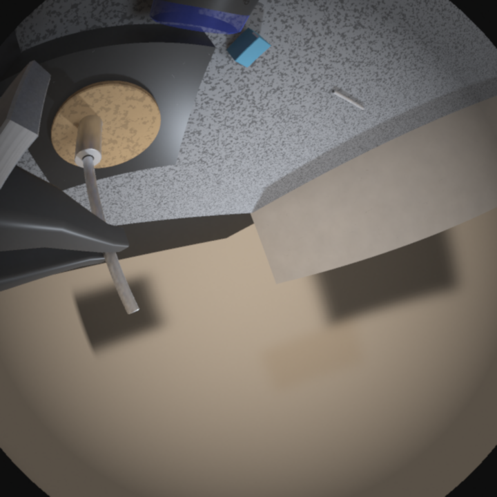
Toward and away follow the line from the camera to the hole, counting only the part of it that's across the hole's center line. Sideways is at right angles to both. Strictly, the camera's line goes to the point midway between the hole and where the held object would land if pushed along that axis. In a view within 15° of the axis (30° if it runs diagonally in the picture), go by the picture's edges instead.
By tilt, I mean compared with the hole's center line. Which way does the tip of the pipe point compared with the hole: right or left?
Left
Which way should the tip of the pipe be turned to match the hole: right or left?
Right
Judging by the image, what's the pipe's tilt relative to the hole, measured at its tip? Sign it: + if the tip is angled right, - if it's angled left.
-7.0°
